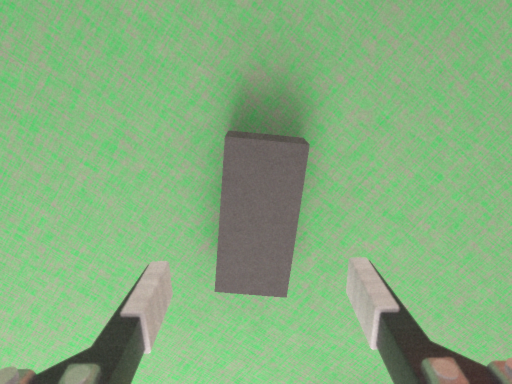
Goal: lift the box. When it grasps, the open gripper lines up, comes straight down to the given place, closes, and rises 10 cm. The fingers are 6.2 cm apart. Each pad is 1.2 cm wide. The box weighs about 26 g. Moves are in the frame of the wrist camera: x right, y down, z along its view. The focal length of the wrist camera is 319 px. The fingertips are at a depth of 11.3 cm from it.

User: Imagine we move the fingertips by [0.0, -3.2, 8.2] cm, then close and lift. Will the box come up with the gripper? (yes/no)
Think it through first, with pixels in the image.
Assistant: Open fingertips: [207, 190] and [309, 188]
Their height above the table: 0.7 cm
Way in: clear.
The fingers overlap it by 1.7 cm from their tips.
Width at the pads: 4.6 cm
Once gripped, the pads press on it about 5° from head-on.
Weight: about 26 g
Center of mass: [258, 215], 1.5 cm horizontally from the middle of where it's gripped
The pads can hold that.
Answer: yes

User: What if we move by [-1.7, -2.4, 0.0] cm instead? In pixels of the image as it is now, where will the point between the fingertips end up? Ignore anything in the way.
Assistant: [209, 208]

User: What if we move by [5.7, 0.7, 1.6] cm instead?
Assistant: [398, 284]

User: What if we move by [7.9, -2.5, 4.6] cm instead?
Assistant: [415, 201]

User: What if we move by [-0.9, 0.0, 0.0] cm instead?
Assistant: [234, 276]
